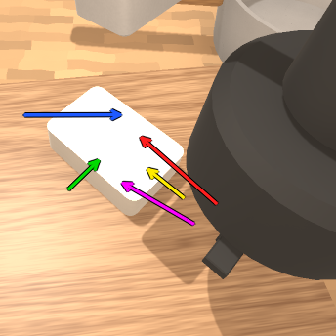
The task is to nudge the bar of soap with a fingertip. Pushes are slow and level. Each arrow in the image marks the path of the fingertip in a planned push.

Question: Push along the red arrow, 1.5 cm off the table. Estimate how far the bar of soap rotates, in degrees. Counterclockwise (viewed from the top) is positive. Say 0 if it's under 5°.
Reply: 16
